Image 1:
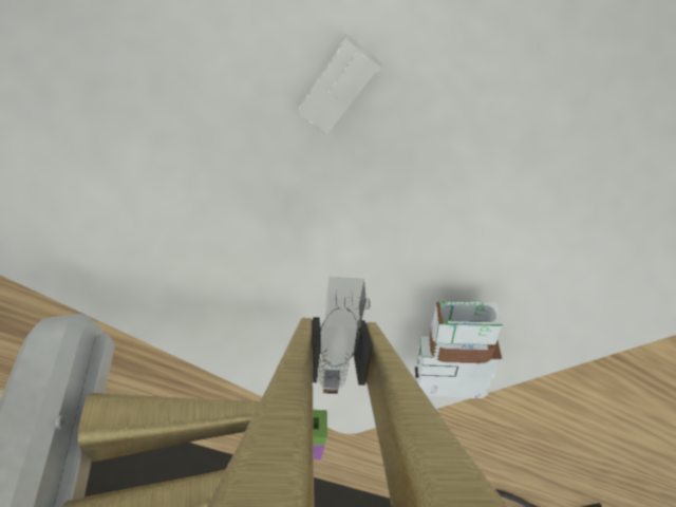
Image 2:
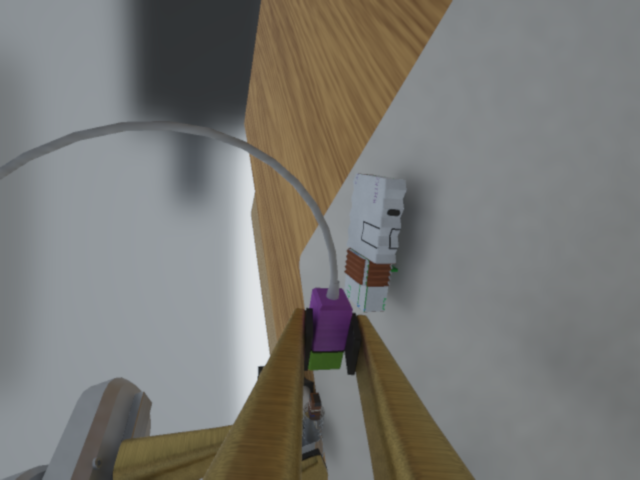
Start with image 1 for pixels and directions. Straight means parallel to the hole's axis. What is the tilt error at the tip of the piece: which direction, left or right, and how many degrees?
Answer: Right, 2°

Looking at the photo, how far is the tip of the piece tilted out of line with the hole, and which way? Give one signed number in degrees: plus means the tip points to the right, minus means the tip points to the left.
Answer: 2°

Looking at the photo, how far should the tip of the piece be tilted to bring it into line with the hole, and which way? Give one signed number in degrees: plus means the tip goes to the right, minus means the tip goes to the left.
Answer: -2°

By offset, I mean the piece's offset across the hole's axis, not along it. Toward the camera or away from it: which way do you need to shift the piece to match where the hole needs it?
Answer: Toward

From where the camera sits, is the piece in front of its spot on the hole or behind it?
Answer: behind

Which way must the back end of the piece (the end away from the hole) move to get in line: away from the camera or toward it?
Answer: Toward it

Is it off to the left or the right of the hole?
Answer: right

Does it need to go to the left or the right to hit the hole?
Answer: left

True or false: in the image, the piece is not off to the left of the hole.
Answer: True
